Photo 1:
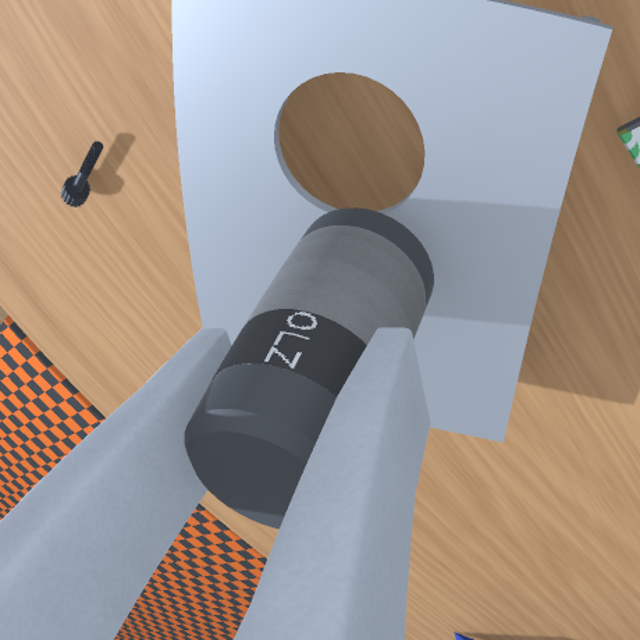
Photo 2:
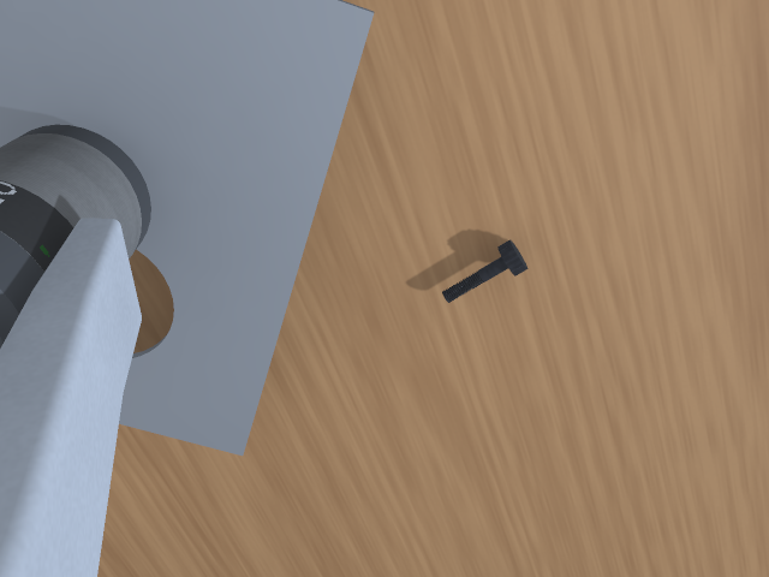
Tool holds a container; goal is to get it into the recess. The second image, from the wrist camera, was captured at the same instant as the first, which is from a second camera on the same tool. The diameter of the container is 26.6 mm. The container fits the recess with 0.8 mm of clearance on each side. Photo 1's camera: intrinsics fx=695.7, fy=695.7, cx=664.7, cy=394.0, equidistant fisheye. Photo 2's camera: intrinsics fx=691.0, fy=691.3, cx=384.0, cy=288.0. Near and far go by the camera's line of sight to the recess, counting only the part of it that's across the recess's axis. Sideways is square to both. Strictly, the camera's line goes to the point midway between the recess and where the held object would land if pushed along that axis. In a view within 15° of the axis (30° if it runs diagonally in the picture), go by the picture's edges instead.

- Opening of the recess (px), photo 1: (346, 149)
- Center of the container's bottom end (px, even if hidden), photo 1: (369, 263)
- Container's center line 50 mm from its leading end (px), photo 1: (263, 480)
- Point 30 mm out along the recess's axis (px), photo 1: (274, 249)
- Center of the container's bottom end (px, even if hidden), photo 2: (79, 195)
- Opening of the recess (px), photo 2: (102, 300)
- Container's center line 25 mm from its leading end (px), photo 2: (13, 253)
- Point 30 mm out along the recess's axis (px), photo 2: (29, 391)
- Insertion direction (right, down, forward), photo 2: [0.02, -0.47, 0.88]
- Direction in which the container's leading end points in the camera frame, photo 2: [0.00, -0.47, 0.88]
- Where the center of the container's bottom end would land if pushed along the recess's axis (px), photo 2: (84, 191)
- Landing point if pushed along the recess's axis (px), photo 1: (372, 257)

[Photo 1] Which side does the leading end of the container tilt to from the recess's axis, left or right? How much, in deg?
Right, 1°

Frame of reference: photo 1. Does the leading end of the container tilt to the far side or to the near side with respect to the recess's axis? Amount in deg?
Near side, 1°

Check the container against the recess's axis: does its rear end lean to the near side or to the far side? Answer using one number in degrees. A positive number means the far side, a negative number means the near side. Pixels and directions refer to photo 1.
1

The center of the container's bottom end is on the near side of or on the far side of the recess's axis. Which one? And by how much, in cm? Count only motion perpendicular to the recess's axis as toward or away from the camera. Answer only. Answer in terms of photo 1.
Far side, 1.7 cm

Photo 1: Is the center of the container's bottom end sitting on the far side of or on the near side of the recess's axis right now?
Far side

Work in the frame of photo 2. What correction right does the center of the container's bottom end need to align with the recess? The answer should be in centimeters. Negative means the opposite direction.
1.6

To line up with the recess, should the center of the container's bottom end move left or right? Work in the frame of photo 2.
Right
